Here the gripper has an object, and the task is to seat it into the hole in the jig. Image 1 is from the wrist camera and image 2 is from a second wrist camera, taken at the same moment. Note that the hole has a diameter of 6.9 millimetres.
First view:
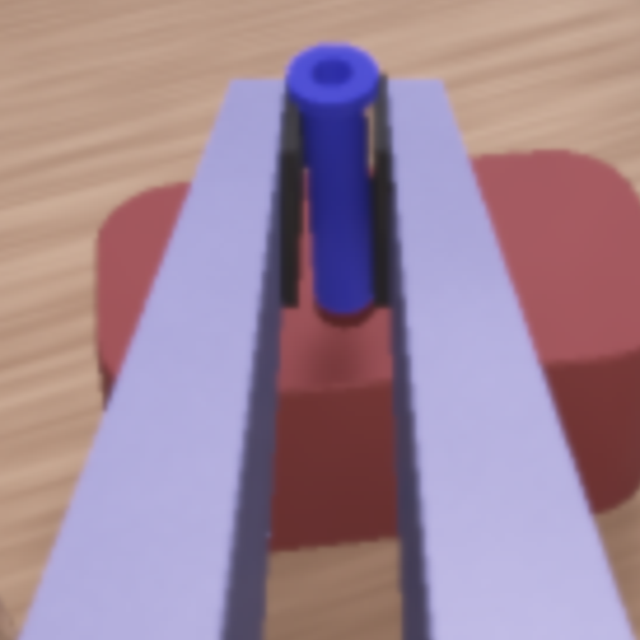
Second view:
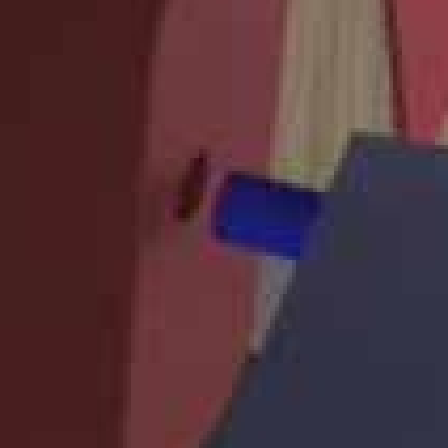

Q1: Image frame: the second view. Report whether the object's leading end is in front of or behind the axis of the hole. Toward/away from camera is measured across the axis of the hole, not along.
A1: In front

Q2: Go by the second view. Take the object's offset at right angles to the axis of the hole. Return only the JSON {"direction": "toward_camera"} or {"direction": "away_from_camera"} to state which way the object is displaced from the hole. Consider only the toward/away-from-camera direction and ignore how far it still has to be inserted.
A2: {"direction": "toward_camera"}
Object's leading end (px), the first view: (344, 289)
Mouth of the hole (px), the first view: (344, 303)
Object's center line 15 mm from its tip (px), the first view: (338, 184)
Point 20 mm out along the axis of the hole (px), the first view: (344, 166)
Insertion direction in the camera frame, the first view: [0.00, 0.82, 0.57]
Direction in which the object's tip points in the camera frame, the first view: [0.04, 0.83, 0.56]
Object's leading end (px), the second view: (225, 205)
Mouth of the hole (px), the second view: (192, 187)
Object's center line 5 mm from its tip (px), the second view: (278, 218)
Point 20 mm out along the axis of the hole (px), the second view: (400, 249)
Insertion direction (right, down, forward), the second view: [-0.94, -0.25, 0.23]
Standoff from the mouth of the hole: 3.9 mm
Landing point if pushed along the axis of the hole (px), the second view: (185, 193)
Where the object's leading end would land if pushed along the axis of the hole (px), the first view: (344, 315)

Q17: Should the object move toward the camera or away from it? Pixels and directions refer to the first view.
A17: away

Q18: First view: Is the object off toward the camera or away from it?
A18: toward
